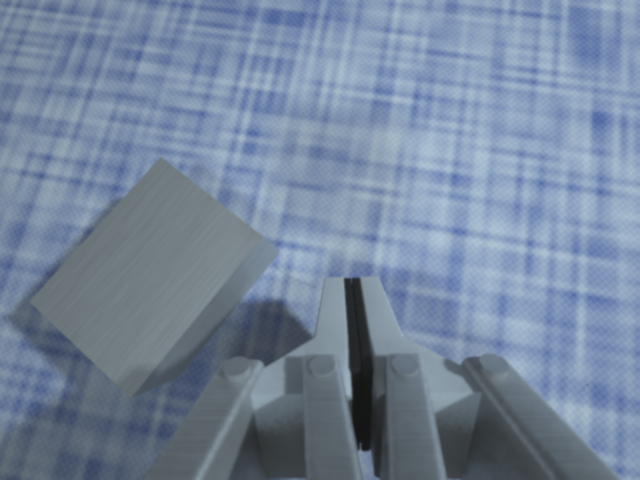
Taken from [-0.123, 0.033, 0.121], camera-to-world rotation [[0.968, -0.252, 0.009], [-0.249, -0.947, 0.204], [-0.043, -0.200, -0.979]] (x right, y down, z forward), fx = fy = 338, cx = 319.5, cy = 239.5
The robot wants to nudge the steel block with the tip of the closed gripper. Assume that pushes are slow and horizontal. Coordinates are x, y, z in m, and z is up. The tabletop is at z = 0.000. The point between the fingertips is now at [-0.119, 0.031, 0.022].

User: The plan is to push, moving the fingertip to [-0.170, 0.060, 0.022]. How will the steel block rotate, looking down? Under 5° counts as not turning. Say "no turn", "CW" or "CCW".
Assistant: CCW

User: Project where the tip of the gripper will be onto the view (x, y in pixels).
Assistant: [160, 257]

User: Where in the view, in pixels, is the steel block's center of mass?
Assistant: [170, 274]
